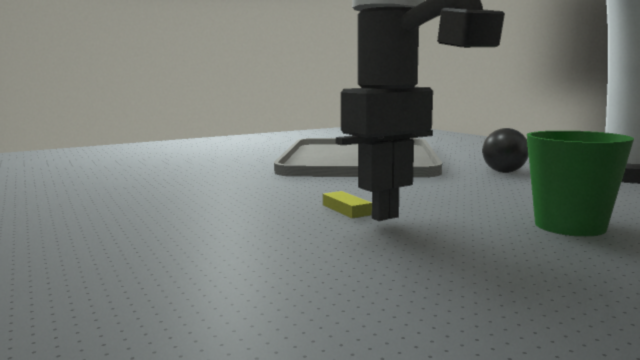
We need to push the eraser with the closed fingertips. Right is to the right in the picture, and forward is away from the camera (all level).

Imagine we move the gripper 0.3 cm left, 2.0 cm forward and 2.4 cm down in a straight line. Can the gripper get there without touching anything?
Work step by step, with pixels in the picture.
Path of the gripper's tip: (385, 217) to (378, 237)
Height above the table: 0.6 cm to -1.8 cm
After 0.9 cm, a finger hits the table at (380, 222).
Answer: No.
